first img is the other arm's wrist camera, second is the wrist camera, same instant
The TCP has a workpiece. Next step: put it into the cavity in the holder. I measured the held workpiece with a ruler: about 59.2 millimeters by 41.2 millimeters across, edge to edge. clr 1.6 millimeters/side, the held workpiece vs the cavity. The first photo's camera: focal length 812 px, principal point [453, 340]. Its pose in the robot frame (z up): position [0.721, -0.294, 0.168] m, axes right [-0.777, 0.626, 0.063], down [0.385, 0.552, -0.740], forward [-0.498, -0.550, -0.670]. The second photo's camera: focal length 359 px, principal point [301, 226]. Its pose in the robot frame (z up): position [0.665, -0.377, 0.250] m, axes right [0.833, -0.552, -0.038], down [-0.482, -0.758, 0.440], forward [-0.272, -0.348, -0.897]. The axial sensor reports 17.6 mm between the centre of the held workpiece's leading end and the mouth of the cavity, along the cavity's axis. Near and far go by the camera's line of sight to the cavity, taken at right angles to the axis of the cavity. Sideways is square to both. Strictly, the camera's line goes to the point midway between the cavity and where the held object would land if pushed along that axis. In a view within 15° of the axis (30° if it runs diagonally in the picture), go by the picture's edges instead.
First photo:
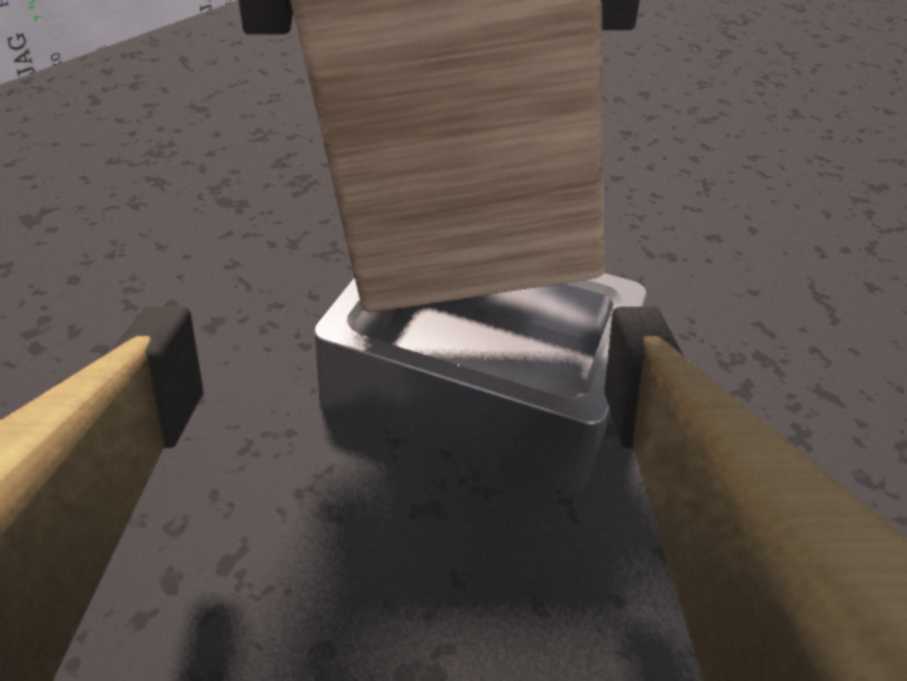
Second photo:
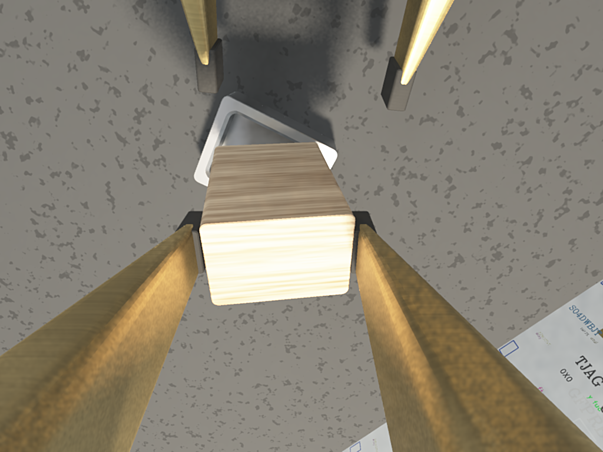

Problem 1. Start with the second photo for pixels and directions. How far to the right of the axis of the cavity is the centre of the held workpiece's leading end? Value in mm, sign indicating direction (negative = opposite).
5.1
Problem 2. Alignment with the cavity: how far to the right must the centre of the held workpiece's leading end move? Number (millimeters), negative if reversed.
-5.1
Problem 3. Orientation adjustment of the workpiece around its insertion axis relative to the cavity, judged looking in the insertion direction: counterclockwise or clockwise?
clockwise
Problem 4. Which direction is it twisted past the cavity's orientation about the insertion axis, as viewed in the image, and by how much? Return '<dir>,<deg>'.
counterclockwise,26.3
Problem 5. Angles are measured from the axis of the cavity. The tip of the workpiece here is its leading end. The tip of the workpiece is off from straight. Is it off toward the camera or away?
toward
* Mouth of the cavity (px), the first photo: [488, 308]
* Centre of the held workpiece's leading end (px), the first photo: [474, 253]
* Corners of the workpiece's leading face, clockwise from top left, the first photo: [363, 232], [570, 201], [604, 277], [362, 313]
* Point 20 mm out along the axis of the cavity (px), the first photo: [495, 248]
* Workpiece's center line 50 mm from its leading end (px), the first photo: [450, 59]
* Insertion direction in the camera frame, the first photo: [-0.06, 0.74, 0.67]
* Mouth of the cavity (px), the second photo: [263, 166]
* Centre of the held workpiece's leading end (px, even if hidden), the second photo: [268, 177]
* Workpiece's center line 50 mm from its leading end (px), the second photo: [274, 220]
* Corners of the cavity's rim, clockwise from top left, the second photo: [231, 111], [323, 157], [292, 214], [206, 174]
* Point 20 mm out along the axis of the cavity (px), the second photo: [259, 176]
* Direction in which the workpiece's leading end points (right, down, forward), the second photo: [-0.14, -0.53, 0.83]
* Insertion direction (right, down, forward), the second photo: [0.04, -0.44, 0.90]
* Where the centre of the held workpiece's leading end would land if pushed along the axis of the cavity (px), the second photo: [271, 168]
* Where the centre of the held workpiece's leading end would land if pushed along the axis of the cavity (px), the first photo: [469, 305]
